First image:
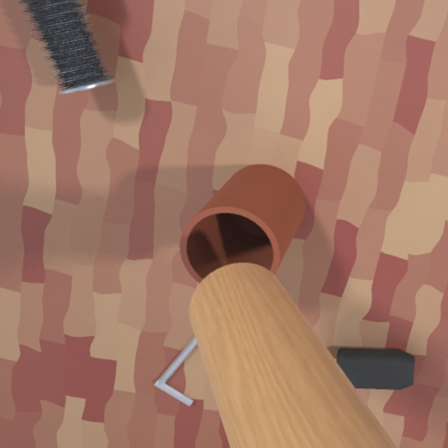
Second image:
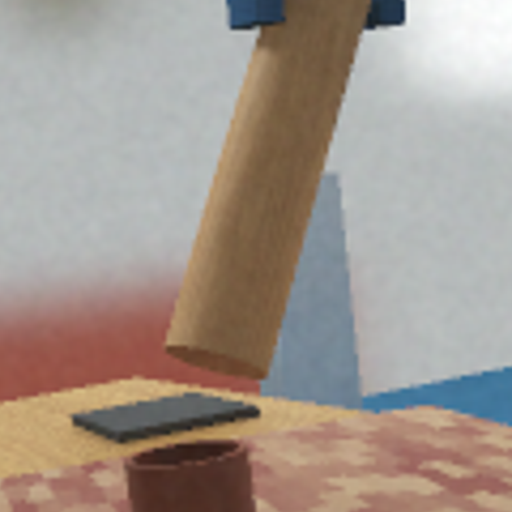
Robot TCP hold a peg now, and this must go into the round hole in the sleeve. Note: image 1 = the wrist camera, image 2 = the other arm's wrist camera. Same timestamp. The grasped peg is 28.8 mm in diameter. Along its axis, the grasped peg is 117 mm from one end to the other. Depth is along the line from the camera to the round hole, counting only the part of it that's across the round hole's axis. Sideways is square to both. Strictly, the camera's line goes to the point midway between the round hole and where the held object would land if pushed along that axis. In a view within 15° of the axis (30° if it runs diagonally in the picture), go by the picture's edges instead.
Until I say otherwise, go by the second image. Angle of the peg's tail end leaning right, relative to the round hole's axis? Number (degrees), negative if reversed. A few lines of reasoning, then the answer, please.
Tip at (215, 362)
50 mm back along its center line: (263, 190)
If it were straight, that would be at (194, 174)
The difference has a component of 69.7 px right
At about 3.72 px/mm, that's 69.7 / 3.72 = 18.7 mm
Its tail end leans asin(18.7 / 50) = 22° that way, so its tip points left
=> +22
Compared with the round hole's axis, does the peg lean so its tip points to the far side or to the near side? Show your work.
If it were straight, the peg would be seen about 84° from end-on
It's seen about 100° from end-on
Its tail end leans 100 - 84 = 16° to the far side, so its tip points to the near side
=> near side
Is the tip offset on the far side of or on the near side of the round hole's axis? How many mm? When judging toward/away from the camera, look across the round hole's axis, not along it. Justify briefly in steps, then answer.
The second image: tip at (215, 362), round hole at (185, 452)
The first image: tip at (238, 305), round hole at (230, 252)
Let g be the gap along the axis, d the offset away from the second image's camera, and s the offset to the right in the second image
s ≈ 11.1 mm
In the second image it looks 22.6 mm out along the axis: 0.98 g + 0.18 d = 22.6
In the first image it looks 12.6 mm out along the axis: 0.51 g - 0.85 d - 0.13 s = 12.6
Solving: g = 23.5 mm, d = -2.4 mm
=> near side, 2.4 mm
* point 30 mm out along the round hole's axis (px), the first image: (200, 295)
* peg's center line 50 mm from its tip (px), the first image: (279, 387)
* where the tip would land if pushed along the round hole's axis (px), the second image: (226, 449)
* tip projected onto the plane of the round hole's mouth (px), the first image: (257, 271)
